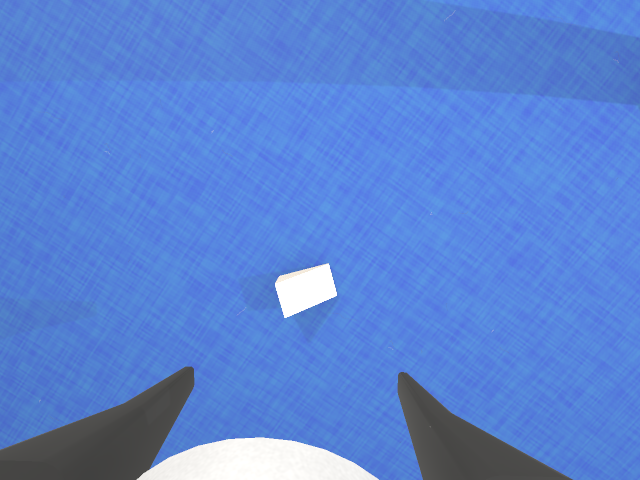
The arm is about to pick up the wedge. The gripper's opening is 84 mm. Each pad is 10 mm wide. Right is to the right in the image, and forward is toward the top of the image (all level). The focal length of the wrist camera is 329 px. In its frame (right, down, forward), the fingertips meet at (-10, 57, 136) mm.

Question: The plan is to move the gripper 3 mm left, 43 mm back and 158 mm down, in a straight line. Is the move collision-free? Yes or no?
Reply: No
